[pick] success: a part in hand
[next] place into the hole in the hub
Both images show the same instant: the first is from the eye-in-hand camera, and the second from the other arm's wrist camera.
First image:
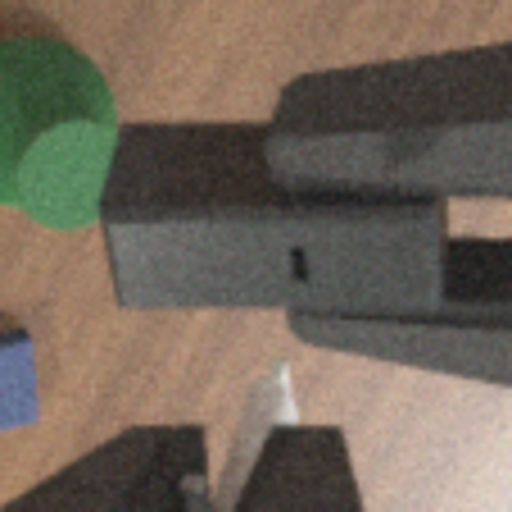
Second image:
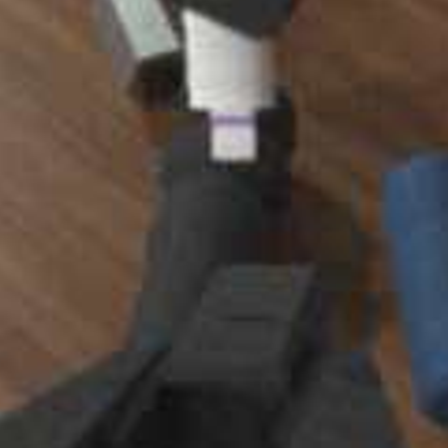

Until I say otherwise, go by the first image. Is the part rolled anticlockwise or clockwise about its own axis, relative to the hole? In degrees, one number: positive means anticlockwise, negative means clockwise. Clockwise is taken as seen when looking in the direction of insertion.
0
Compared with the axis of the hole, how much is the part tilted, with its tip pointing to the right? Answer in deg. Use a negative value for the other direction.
5
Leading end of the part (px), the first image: [281, 374]
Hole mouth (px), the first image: [298, 264]
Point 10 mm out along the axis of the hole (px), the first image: [288, 328]
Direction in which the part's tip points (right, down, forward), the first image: [0.09, -0.69, 0.72]
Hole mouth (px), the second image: [246, 319]
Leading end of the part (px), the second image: [235, 158]
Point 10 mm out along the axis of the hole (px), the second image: [240, 224]
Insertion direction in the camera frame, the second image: [0.00, 0.92, 0.40]
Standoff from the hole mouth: 16.8 mm
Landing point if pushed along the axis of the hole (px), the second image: [247, 319]
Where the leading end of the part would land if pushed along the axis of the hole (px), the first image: [299, 263]
